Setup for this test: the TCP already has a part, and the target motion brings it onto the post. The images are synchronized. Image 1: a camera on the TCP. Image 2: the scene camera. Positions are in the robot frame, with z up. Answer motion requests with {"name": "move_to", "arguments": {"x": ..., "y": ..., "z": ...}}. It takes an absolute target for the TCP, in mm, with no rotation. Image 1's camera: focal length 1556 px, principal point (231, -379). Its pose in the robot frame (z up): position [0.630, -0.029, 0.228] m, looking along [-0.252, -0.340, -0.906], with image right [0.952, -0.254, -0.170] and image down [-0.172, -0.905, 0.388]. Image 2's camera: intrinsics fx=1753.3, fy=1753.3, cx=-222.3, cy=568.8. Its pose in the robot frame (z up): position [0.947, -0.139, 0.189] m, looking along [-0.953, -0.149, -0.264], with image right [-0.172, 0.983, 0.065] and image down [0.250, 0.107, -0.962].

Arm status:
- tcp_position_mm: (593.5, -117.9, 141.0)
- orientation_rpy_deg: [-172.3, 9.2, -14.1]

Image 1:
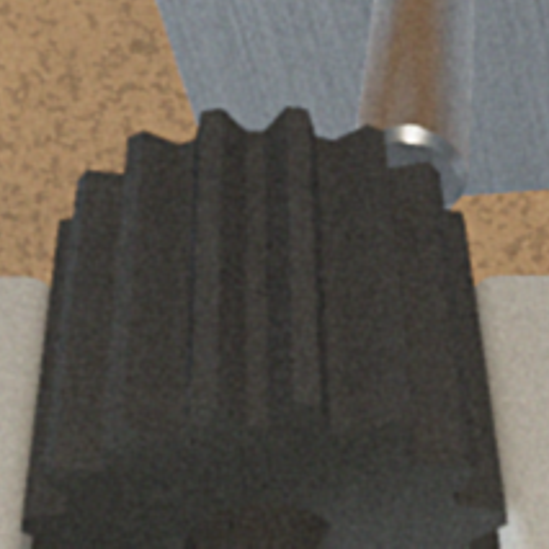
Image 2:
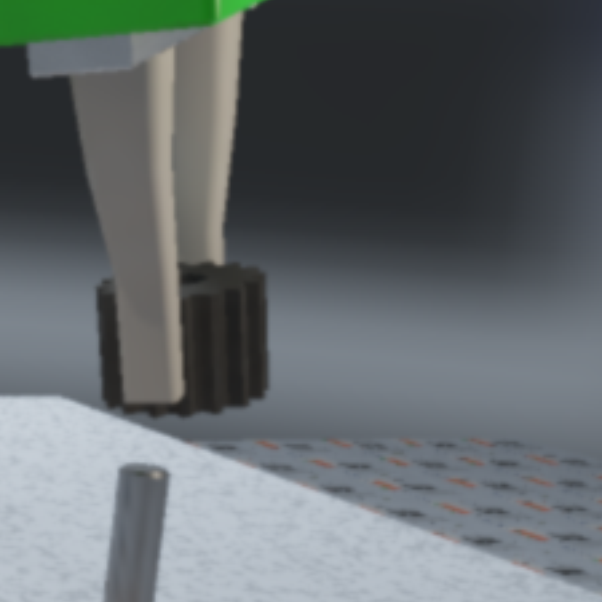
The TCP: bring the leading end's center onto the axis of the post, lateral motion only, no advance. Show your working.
Now at (593.5, -117.9, 141.0)
Move by (9.4, -6.5, 0.0)
x: 593.5 + 9.4 = 602.9
y: -117.9 - 6.5 = -124.4
z: 141.0 + 0.0 = 141.0
Final answer: {"name": "move_to", "arguments": {"x": 602.9, "y": -124.4, "z": 141.0}}
